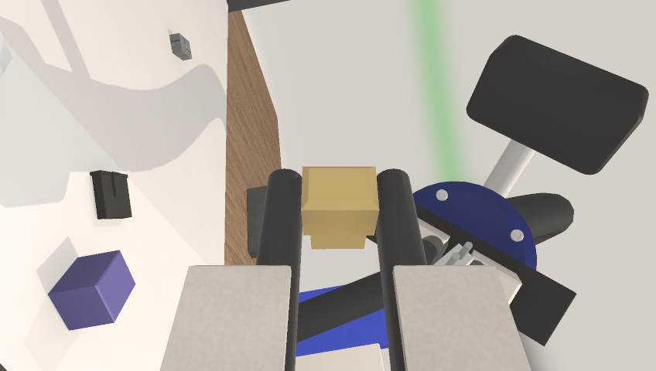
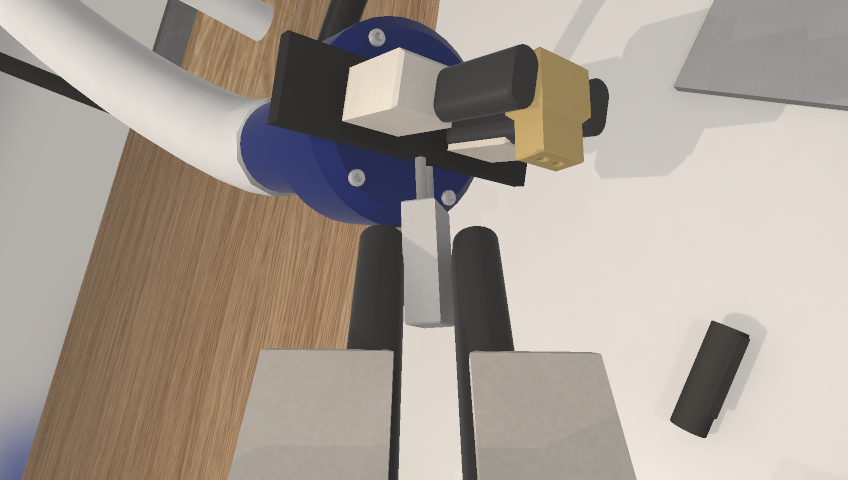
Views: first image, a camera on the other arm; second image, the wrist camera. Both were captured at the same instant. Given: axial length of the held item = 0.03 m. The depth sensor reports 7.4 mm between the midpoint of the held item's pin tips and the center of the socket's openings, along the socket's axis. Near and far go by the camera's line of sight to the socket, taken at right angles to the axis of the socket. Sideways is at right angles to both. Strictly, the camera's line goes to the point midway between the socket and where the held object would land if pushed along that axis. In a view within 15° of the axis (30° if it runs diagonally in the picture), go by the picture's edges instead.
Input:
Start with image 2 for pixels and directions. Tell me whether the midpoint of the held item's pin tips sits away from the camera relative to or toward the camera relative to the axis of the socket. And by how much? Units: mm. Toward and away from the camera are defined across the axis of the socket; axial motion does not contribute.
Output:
toward, 22.9 mm
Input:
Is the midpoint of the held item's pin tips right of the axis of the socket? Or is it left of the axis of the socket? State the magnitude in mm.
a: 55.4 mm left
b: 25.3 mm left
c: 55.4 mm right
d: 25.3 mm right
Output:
b
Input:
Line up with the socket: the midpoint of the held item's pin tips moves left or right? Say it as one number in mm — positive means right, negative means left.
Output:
25.3
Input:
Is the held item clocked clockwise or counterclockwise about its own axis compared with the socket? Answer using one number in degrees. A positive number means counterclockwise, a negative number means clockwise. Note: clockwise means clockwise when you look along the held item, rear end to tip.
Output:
-38
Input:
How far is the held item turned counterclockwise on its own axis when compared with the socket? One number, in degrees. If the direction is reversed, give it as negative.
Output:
-38
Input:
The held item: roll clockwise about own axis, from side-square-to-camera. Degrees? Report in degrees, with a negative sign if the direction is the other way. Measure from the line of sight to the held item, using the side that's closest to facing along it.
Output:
-14
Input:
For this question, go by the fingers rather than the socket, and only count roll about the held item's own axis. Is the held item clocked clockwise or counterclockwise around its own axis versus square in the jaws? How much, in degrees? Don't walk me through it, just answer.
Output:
counterclockwise, 17°
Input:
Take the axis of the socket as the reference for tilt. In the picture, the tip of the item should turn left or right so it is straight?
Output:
right
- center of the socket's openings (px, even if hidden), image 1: [337, 235]
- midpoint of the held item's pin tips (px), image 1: [462, 250]
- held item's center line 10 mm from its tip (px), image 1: [452, 263]
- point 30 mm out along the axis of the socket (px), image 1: [335, 278]
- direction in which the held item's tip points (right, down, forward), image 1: [0.03, -0.52, -0.85]
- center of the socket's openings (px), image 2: [550, 161]
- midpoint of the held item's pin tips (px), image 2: [424, 163]
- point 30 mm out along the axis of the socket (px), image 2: [555, 297]
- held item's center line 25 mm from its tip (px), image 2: [430, 298]
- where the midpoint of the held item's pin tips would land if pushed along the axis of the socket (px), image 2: [424, 126]
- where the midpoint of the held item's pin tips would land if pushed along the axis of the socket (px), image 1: [470, 238]
